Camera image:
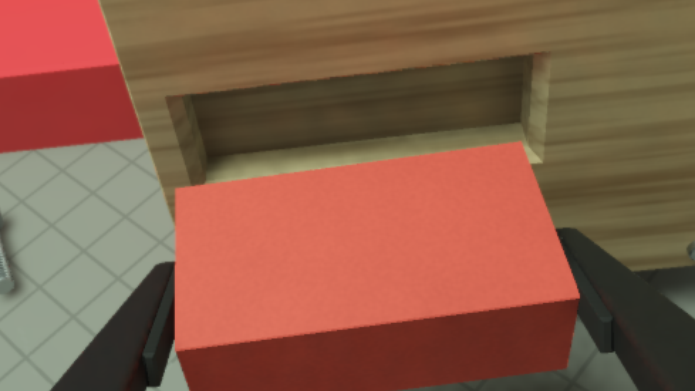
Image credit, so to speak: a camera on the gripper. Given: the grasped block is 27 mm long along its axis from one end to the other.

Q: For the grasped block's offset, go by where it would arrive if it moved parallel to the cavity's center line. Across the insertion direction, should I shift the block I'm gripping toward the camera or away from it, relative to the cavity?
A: I should shift it toward the camera.

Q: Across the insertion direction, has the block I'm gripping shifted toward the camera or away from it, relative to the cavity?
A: It has shifted away from the camera.

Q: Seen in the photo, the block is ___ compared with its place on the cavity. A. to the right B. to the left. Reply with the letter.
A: B

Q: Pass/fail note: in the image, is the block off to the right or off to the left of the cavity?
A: Off to the left

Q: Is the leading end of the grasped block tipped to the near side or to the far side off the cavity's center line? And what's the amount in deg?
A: near side, 1°

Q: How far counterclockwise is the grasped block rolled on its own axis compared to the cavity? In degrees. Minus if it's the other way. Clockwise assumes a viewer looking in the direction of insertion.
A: -1

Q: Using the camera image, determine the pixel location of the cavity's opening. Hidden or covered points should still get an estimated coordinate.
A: [360, 130]

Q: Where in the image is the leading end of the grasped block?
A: [350, 201]

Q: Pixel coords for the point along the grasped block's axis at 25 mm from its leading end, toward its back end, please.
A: [377, 349]

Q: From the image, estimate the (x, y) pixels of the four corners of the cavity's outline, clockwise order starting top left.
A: [180, 104], [536, 63], [530, 155], [205, 190]

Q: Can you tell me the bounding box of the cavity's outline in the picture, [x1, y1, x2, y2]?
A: [180, 63, 536, 190]

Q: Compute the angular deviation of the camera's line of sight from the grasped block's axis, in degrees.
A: 50°

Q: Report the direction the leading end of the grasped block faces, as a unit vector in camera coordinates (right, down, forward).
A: [-0.07, -0.68, 0.73]

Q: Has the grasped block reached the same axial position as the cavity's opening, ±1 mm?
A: no

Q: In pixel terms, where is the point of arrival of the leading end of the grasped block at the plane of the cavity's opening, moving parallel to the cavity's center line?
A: [346, 154]
